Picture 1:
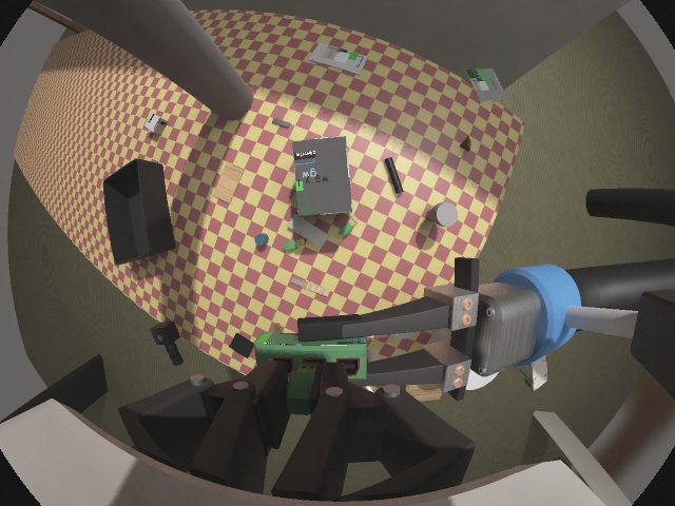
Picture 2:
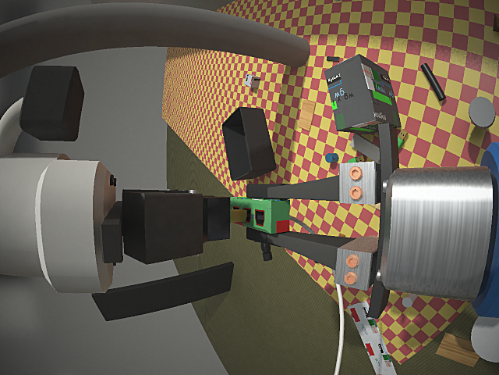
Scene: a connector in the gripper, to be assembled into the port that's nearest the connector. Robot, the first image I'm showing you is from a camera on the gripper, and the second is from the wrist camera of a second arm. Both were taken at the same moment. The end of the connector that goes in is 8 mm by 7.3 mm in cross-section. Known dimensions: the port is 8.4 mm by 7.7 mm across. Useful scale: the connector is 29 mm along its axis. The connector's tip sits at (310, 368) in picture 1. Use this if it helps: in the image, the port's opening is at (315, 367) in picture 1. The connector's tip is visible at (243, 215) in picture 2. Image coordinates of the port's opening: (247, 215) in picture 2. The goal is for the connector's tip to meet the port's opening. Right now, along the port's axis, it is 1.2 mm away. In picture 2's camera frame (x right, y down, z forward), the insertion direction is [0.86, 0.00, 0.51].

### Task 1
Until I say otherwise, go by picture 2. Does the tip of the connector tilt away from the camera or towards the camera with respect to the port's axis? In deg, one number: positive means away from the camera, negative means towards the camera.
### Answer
0
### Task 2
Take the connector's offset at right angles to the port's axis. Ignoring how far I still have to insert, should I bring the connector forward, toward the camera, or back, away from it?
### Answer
I should bring it forward.
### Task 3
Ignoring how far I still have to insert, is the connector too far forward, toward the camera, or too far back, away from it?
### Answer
It's too far back.
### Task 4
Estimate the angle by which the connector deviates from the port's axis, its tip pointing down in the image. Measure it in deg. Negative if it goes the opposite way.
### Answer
1
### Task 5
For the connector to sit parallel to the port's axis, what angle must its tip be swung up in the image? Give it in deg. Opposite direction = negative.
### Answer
1
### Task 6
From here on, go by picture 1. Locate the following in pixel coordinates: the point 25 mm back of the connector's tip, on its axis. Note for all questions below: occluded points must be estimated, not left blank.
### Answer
(300, 400)
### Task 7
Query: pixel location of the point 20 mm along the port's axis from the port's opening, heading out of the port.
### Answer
(308, 391)
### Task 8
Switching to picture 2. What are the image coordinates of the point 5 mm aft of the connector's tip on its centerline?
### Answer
(236, 215)
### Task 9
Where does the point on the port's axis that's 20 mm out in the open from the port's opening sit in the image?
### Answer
(218, 217)
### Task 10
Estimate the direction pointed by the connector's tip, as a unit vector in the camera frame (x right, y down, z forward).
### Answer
[0.86, 0.02, 0.52]
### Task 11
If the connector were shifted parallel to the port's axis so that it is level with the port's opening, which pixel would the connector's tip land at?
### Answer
(245, 215)
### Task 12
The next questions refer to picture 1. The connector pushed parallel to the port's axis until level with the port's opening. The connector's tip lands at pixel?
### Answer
(310, 367)
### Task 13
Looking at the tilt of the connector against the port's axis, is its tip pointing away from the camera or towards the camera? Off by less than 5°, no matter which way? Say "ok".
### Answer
ok
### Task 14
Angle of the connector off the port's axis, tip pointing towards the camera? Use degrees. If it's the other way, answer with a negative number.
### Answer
-1
